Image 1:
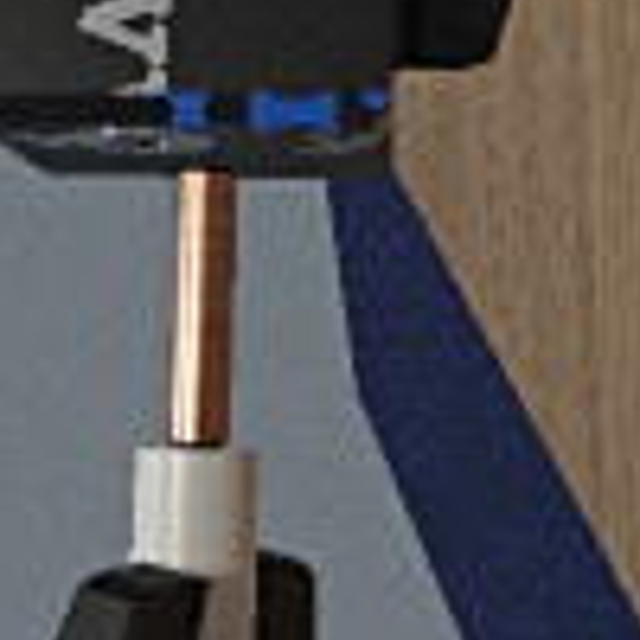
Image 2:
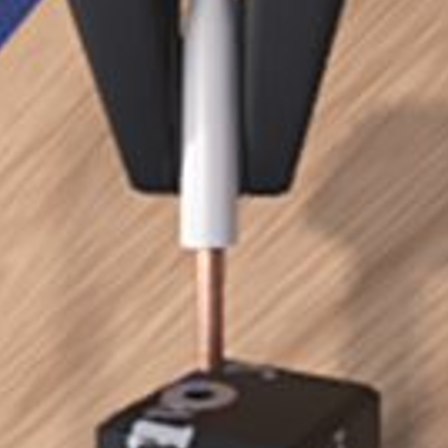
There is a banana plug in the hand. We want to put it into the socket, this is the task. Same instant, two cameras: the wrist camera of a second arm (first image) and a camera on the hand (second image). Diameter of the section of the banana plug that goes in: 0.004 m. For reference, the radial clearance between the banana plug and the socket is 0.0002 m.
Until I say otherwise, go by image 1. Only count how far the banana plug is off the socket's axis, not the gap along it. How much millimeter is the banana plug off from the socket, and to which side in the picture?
4.4 mm to the right

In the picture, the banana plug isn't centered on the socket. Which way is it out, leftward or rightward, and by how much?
Rightward, 4.4 mm

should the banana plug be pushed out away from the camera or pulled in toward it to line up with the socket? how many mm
pushed out away from the camera, 1.9 mm

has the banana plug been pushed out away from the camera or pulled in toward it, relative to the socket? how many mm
pulled in toward the camera, 1.9 mm

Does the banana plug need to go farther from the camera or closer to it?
Farther from the camera, by 1.9 mm.
